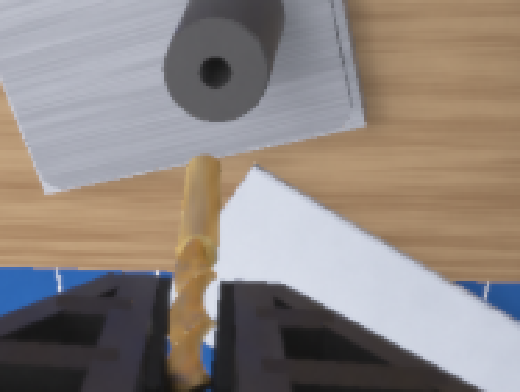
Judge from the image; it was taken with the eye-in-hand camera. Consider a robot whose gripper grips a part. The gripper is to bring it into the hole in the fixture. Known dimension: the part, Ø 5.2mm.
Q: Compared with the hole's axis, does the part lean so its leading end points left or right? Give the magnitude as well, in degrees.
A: 4° left

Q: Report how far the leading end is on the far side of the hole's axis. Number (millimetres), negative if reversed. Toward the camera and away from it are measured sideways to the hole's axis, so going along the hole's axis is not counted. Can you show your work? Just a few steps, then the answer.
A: Leading end at [204, 170], hole at [215, 72]
Gap along the axis ≈ 34.1 mm
Pushed straight in, it lands at [236, 71]
Its miss has a component of 8.6 px closer to the camera
Scale that way ≈ 5.81 px/mm
Offset = 8.6 / 5.81 = 1.5 mm
Final answer: -1.5

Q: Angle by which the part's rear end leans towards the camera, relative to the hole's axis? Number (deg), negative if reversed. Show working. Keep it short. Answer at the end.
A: If it were straight, the part would be seen about 30° from end-on
It's seen about 18° from end-on
Its rear end leans 30 - 18 = 12° closer to the camera, so its leading end points farther from the camera
Final answer: 12
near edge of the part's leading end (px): [208, 157]
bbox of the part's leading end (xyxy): [190, 156, 218, 184]
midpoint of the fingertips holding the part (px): [189, 356]
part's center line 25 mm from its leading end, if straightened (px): [173, 264]
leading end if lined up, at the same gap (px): [179, 172]
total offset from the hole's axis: 3.6 mm
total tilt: 12°
